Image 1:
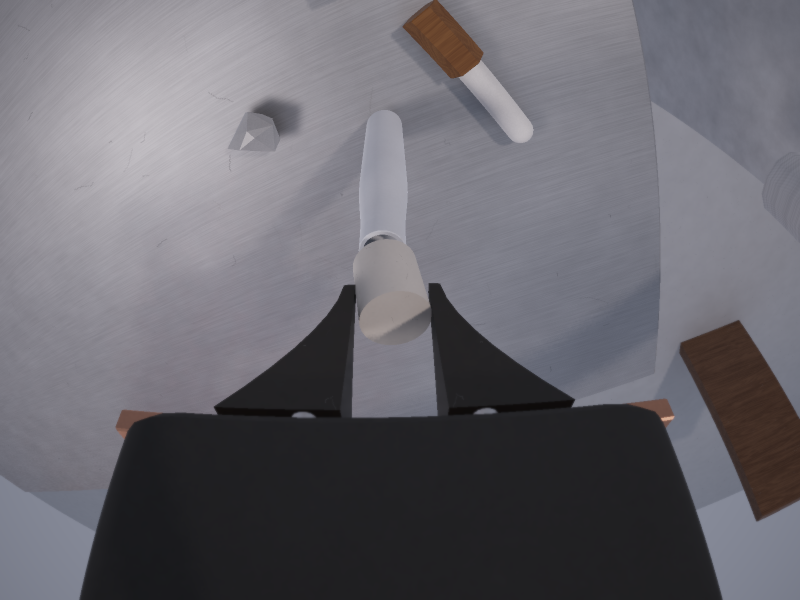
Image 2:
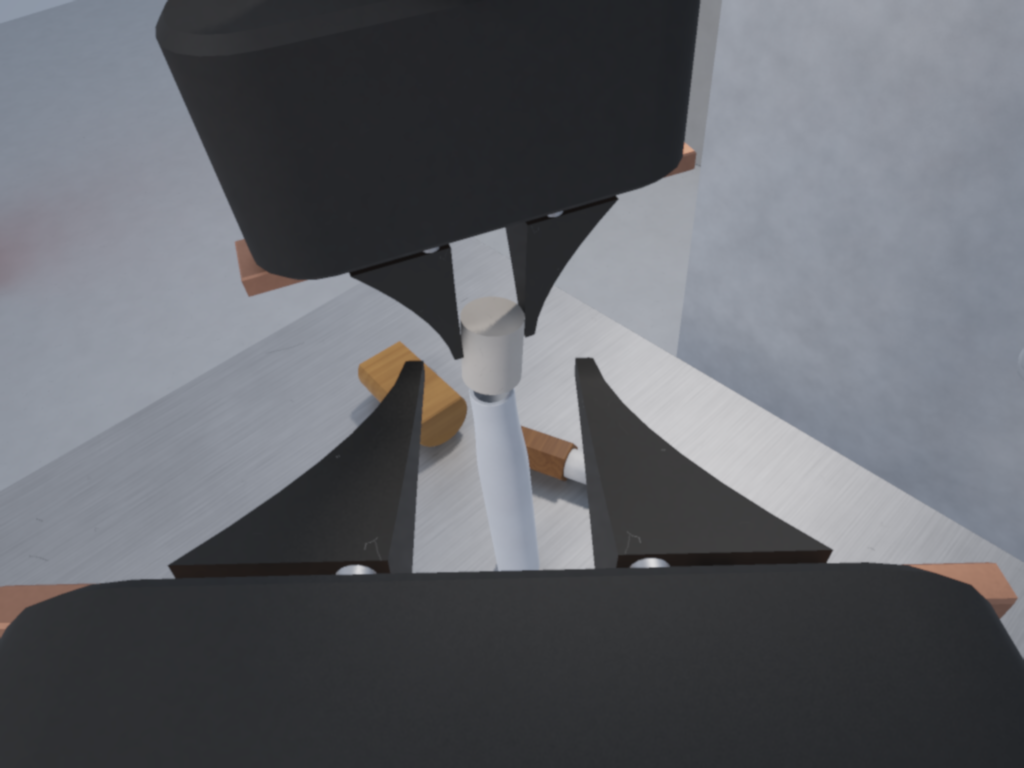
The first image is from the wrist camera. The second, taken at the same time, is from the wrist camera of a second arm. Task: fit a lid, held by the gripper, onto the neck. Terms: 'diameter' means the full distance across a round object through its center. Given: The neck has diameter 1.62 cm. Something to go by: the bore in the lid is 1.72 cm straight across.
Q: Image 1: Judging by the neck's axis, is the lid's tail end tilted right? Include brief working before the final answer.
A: Leading end at [384, 265]
20 mm back along its center line: [393, 306]
If it were straight, that would be at [384, 307]
The difference has a component of 8.6 px right
At about 3.47 px/mm, that's 8.6 / 3.47 = 2.5 mm
Its tail end leans asin(2.5 / 20) = 7° that way, so its leading end points left
Answer: Yes
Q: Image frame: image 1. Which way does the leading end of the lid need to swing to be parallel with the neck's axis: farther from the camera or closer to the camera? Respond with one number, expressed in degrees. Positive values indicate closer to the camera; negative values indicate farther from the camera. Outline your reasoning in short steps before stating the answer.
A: If it were straight, the lid would be seen about 37° from end-on
It's seen about 37° from end-on
Its tail end leans 37 - 37 = 0°
Answer: 0
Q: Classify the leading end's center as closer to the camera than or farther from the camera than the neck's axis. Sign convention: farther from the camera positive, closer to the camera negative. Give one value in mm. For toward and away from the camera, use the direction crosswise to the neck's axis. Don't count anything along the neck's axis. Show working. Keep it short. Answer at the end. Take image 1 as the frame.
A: Image 1: leading end at [384, 265], neck at [382, 251]
Image 2: leading end at [491, 374], neck at [491, 388]
Let g be the gap along the axis, d the offset away from image 1's camera, and s the offset to the right in image 1
s ≈ 0.7 mm
In image 1 it looks 4.7 mm out along the axis: 0.58 g + 0.82 d = 4.7
In image 2 it looks 4.9 mm out along the axis: 0.68 g - 0.72 d + 0.15 s = 4.9
Solving: g = 7.5 mm, d = 0.4 mm
Answer: +0.4
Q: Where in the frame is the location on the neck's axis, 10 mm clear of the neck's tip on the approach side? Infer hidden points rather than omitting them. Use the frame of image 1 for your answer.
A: [382, 269]
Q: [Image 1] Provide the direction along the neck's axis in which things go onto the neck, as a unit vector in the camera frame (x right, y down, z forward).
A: [-0.03, -0.66, 0.75]
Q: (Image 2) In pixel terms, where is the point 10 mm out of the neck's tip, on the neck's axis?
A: [488, 369]
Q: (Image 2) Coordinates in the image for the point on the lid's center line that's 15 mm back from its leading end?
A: [492, 341]
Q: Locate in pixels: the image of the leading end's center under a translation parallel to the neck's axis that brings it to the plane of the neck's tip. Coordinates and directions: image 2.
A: [493, 389]
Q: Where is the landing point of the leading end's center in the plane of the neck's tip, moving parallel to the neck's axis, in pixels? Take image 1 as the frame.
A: [384, 252]
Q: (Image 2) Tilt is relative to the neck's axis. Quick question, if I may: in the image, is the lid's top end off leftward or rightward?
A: It is off 7° rightward.
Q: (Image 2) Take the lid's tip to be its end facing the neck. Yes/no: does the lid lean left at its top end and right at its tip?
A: no
